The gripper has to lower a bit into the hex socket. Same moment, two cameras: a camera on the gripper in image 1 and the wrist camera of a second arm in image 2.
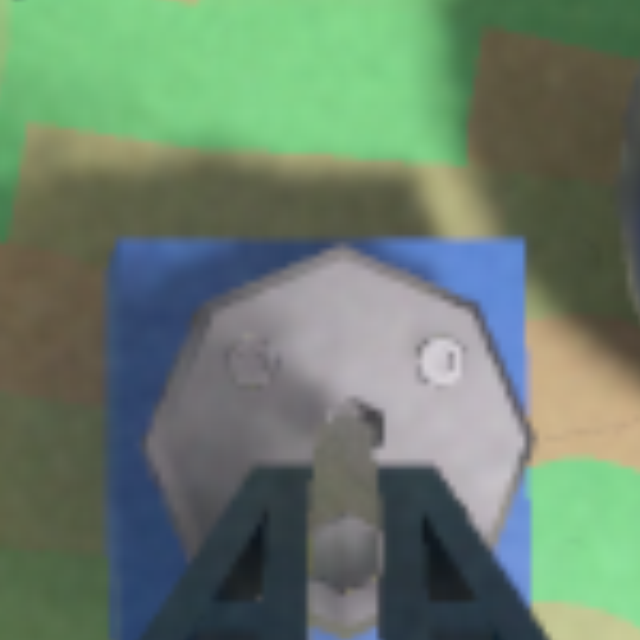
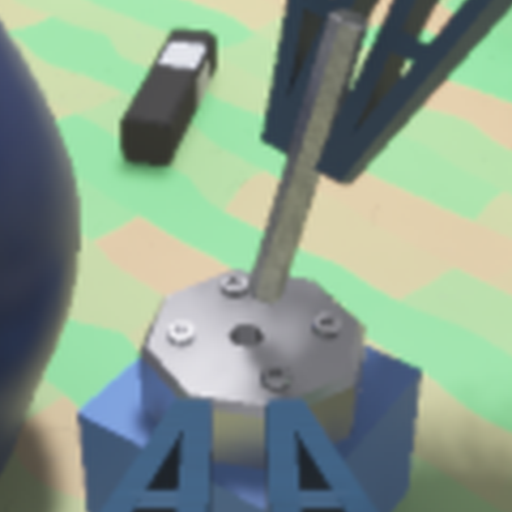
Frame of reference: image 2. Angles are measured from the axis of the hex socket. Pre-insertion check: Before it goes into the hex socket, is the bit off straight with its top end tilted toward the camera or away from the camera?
Its top end is tilted 4° away from the camera.
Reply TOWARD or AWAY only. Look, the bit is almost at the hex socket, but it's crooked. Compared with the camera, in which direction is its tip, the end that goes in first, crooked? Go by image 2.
TOWARD
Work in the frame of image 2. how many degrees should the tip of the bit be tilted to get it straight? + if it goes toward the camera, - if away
-4°
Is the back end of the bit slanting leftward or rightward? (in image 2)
It slants rightward.
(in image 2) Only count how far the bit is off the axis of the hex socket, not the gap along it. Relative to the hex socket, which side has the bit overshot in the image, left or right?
Right
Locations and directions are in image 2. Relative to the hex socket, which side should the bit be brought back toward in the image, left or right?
Left
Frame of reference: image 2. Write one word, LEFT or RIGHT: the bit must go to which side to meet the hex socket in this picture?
LEFT
